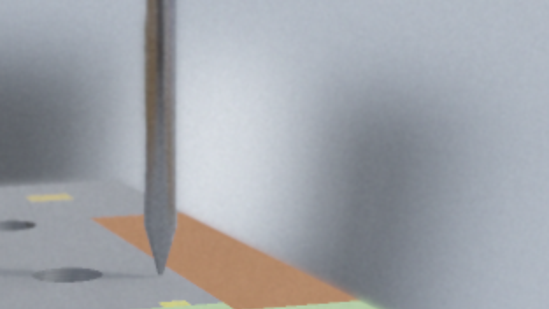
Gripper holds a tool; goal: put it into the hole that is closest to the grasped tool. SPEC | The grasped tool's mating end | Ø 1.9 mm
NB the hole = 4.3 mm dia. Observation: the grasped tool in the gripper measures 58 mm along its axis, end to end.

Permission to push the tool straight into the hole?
No. Shift the tool 5.6 mm left and 1.0 mm to the far side. Then slide it straight in.
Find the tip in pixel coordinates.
(160, 274)
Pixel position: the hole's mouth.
(67, 275)
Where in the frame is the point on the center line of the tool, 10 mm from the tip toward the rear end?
(160, 102)
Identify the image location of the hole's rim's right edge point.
(102, 274)
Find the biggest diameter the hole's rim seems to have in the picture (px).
70
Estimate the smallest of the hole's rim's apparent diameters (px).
15
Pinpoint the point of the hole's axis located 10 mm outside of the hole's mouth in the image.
(63, 105)
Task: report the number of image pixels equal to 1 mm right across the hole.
16.6
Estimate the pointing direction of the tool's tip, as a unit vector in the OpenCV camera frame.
[0.02, 0.95, 0.31]
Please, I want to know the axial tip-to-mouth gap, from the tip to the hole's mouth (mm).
0.2
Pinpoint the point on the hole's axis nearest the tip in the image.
(67, 272)
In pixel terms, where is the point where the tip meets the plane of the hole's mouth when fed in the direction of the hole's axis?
(160, 277)
